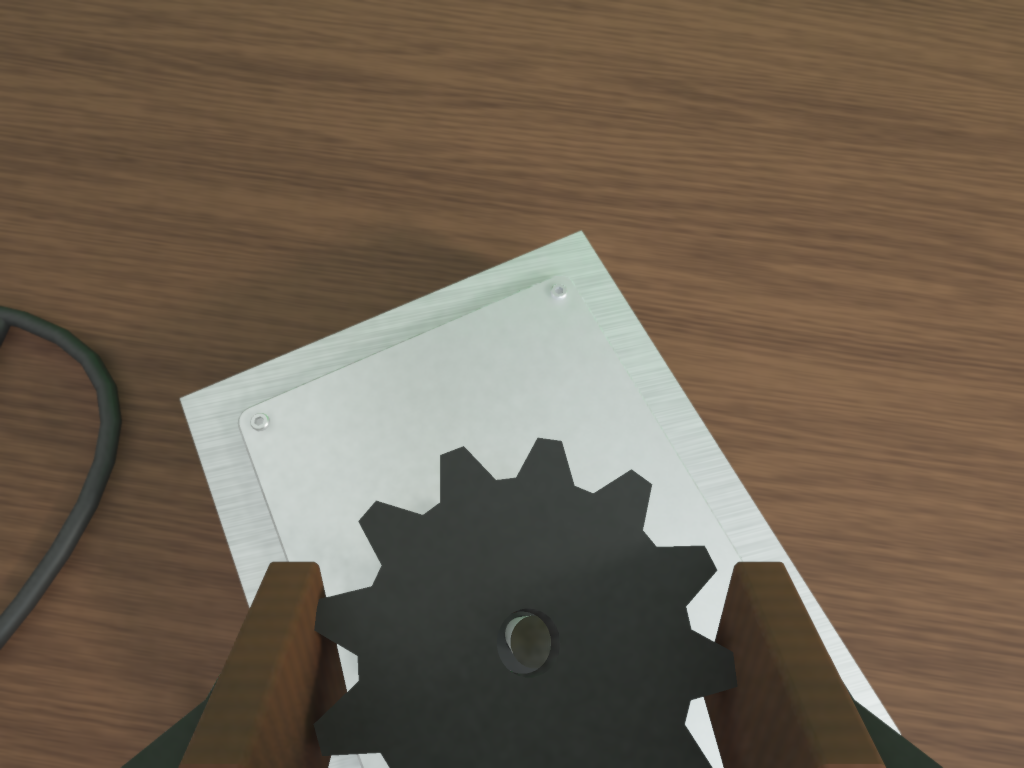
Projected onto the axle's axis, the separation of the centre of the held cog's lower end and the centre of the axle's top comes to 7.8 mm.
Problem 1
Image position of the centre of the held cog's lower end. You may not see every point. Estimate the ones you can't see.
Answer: (522, 642)
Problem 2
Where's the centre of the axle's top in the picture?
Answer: (535, 641)
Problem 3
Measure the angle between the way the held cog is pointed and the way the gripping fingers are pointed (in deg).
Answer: 53
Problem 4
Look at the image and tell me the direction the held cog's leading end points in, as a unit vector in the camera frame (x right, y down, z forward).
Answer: [-0.07, 0.38, 0.92]
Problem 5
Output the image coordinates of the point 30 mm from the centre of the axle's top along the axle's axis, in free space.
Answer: (553, 651)
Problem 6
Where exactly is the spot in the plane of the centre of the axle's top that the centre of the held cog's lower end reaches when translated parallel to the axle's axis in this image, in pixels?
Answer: (520, 640)
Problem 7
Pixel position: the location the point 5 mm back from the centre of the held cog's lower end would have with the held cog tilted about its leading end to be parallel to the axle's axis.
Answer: (524, 643)
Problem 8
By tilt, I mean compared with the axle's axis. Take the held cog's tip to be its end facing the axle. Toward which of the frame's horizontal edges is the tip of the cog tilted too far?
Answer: Toward the bottom edge
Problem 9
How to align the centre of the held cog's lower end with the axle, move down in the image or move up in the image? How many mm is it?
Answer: 0.2 mm down
